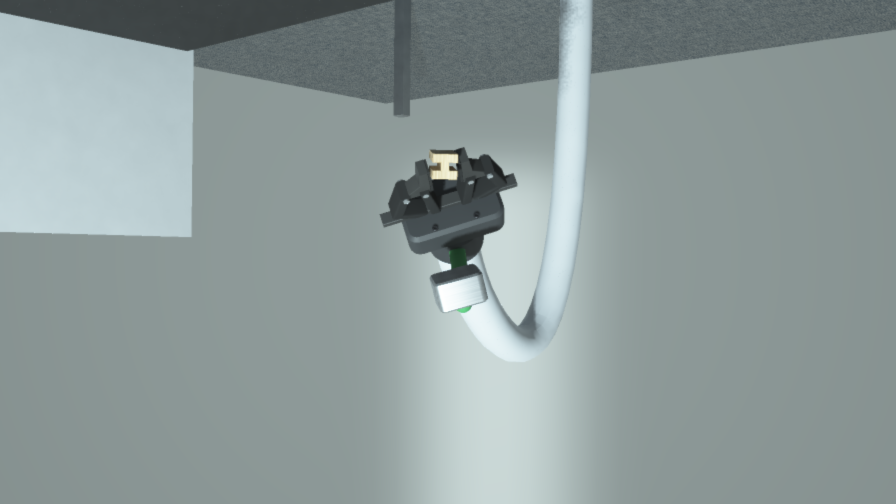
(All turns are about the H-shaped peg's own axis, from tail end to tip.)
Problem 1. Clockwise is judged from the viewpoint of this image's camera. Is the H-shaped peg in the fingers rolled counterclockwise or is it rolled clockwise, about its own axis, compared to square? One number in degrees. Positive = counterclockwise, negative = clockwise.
-18.3
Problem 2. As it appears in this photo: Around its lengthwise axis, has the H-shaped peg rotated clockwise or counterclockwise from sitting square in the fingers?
Clockwise
